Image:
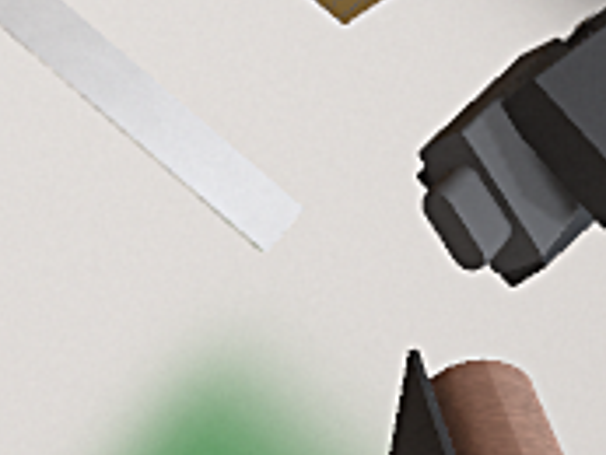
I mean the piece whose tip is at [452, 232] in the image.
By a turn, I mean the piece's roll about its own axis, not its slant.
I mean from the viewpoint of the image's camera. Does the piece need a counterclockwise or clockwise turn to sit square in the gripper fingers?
Counterclockwise
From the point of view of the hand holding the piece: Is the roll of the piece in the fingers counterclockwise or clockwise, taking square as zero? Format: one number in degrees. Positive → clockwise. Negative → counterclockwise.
-13
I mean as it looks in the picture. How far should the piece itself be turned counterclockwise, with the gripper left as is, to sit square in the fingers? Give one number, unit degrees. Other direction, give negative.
13
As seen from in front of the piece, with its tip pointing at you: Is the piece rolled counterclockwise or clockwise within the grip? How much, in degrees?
Clockwise, 13°
